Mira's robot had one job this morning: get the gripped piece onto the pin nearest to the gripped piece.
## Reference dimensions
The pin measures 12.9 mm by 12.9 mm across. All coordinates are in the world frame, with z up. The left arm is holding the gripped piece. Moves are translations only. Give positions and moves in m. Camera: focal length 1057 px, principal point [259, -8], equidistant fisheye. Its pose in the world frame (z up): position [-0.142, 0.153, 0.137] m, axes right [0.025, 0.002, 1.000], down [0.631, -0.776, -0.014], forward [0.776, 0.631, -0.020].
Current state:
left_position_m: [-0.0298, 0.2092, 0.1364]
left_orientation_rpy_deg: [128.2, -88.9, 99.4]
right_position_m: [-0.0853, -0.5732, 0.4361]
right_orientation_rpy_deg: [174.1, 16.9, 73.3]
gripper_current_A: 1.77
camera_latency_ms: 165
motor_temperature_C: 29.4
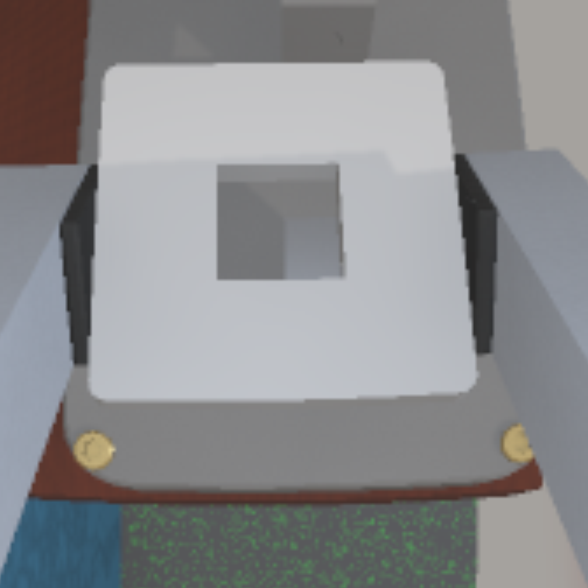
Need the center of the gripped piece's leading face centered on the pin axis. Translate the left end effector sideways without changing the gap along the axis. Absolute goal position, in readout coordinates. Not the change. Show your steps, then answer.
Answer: Now at [-0.0298, 0.2092, 0.1364]
Move by [0.0001, -0.0005, 0.0071]
x: -0.0298 + 0.0001 = -0.0297
y: 0.2092 - 0.0005 = 0.2087
z: 0.1364 + 0.0071 = 0.1435
=> [-0.0297, 0.2087, 0.1435]
